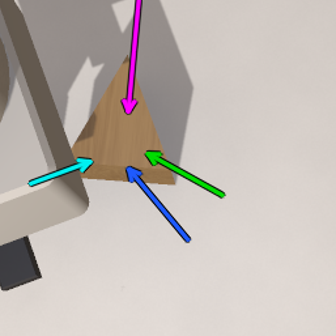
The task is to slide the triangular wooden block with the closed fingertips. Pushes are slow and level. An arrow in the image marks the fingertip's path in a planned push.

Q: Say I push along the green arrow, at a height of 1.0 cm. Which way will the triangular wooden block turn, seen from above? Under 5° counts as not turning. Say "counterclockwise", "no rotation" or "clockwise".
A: clockwise
